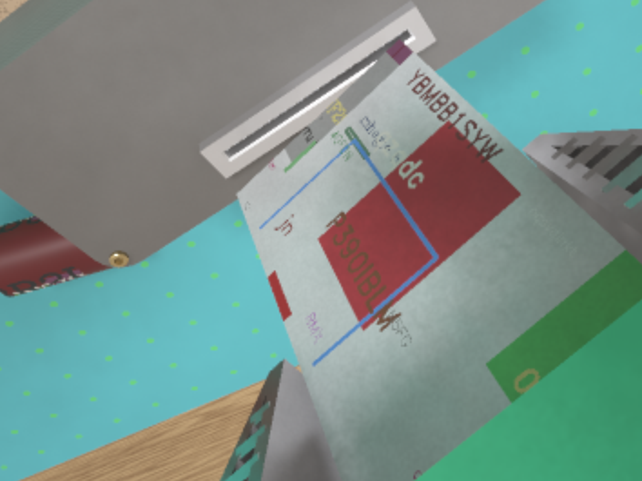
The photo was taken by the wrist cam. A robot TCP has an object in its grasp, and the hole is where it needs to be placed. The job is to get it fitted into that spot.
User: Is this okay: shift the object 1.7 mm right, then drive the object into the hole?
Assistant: No. Tilt the object's tail end 7° left and 2° away from the camera, pivoting on its tip. Roll it 7° clockwise, as seen from its tail end. Then make that move, and guide it straight in.
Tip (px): x=316, y=119
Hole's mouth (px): x=315, y=97
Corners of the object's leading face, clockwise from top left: x=240, y=189, x=394, y=42, x=396, y=45, x=242, y=191
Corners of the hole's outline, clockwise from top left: x=224, y=153, x=408, y=30, x=412, y=38, x=229, y=159
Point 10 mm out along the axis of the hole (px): x=324, y=119
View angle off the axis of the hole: 33°
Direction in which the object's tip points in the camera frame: [-0.28, -0.50, 0.82]
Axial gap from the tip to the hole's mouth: 9.5 mm
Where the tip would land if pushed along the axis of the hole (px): x=309, y=98
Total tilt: 7°
